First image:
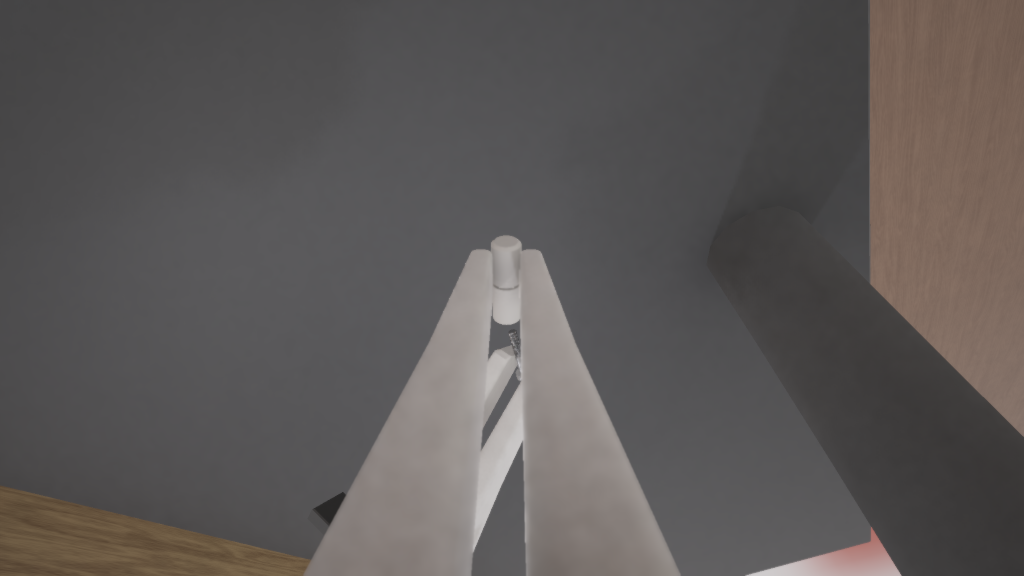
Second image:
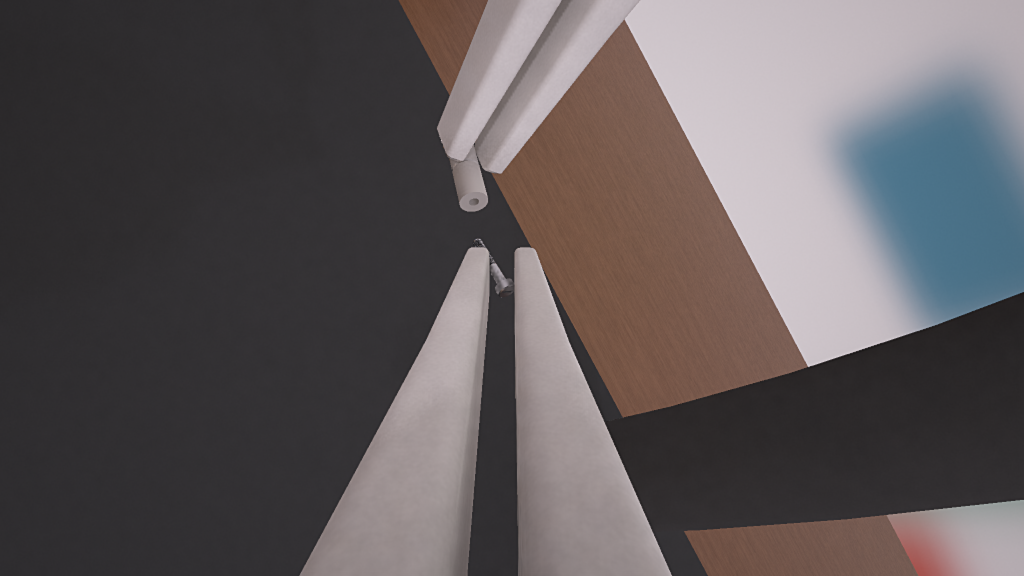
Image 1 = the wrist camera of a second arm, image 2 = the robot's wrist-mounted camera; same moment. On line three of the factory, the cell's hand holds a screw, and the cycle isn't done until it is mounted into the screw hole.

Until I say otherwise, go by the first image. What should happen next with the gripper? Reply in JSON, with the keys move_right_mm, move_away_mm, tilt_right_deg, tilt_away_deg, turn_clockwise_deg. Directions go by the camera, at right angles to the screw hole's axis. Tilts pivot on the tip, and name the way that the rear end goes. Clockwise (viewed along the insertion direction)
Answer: {"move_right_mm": -1.8, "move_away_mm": -5.3, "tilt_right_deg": -13, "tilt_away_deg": 9, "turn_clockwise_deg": 0}
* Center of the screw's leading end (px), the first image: (512, 331)
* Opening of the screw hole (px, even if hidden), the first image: (506, 315)
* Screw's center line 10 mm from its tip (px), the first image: (518, 354)
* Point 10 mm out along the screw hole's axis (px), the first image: (507, 339)
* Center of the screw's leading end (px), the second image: (476, 241)
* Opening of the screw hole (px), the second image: (473, 202)
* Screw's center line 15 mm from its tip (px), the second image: (499, 278)
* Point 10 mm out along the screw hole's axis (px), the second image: (480, 227)
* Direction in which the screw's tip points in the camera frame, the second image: [-0.48, -0.76, 0.43]
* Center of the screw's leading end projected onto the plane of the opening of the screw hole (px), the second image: (470, 214)
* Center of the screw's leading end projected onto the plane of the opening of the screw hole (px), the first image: (512, 306)
